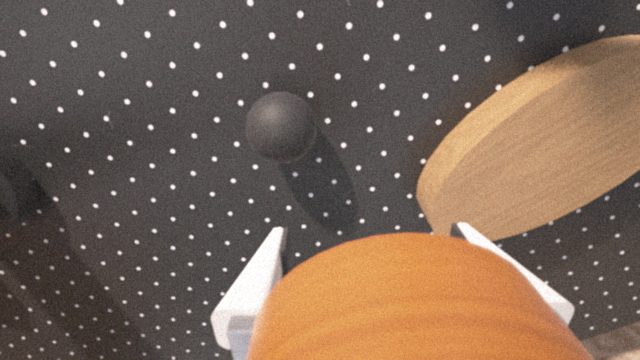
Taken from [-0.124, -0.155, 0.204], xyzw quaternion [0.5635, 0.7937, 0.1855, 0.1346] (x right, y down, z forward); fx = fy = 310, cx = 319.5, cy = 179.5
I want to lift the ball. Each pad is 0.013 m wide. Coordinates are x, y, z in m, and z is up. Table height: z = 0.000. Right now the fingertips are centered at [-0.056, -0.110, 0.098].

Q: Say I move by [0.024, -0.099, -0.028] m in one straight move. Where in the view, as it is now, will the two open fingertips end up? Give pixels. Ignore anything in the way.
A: [88, 186] and [224, 182]

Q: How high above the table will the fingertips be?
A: 0.070 m

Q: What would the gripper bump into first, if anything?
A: Nothing

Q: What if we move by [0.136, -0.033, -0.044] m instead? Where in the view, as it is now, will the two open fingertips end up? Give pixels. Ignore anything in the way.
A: [197, 333] and [289, 331]

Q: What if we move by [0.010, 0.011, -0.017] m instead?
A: [308, 239] and [445, 235]

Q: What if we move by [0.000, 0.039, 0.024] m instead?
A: [385, 307] and [567, 303]

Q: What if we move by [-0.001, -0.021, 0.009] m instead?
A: [237, 235] and [410, 230]

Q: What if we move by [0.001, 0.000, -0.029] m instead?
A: [294, 205] and [426, 201]

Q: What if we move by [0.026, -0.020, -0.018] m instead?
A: [240, 245] and [374, 242]

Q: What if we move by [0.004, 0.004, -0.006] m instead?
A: [296, 239] and [446, 235]

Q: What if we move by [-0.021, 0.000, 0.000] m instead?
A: [305, 197] and [476, 192]
